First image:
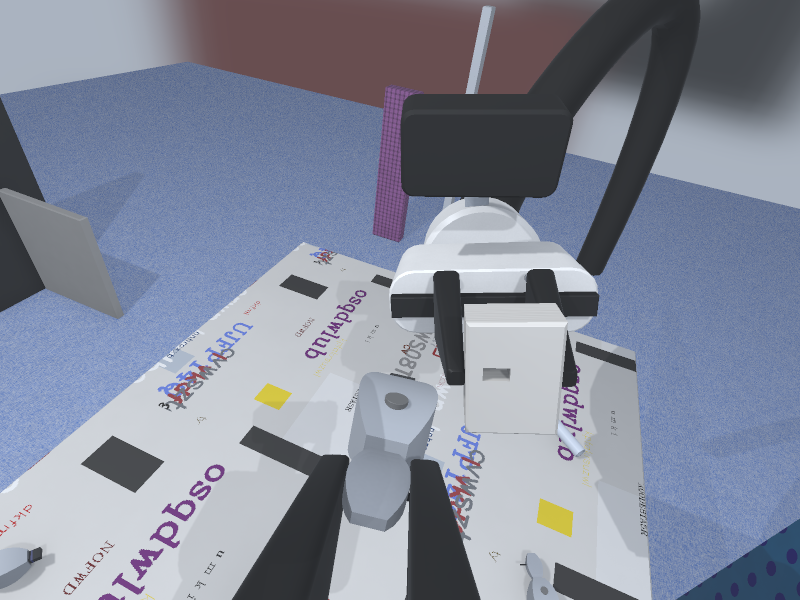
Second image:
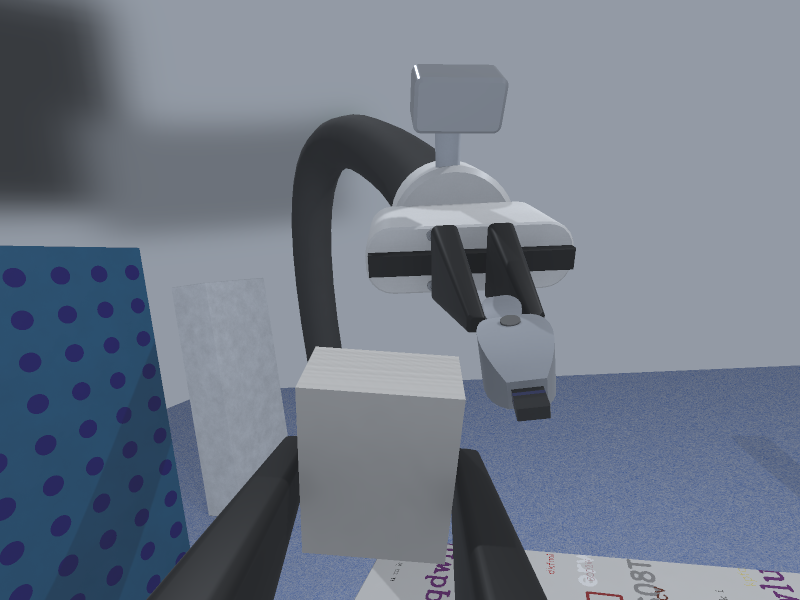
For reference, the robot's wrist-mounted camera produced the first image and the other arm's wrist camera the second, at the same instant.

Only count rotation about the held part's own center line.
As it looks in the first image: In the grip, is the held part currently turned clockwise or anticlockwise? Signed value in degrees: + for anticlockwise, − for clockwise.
-9
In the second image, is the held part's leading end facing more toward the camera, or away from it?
Toward
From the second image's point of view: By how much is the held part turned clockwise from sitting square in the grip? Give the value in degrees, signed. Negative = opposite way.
-9
